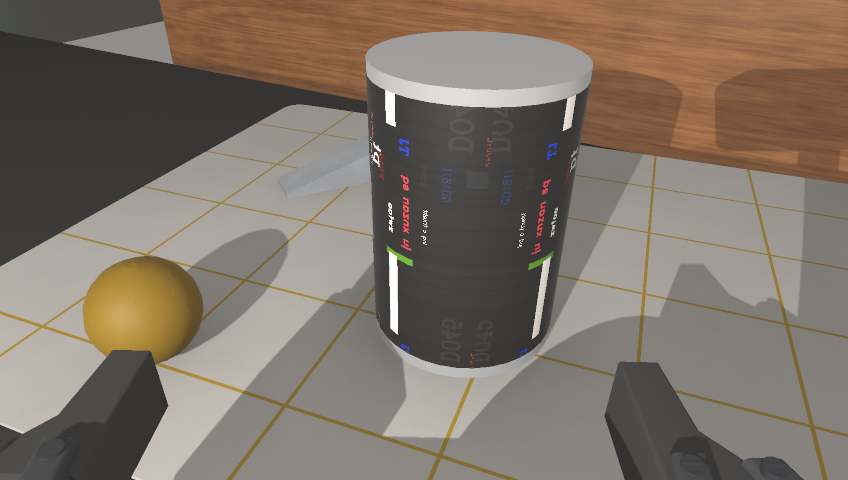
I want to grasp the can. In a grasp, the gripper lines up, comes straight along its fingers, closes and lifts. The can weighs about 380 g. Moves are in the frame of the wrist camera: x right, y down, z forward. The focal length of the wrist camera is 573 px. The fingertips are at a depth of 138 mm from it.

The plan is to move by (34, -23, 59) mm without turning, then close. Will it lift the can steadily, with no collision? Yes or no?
No
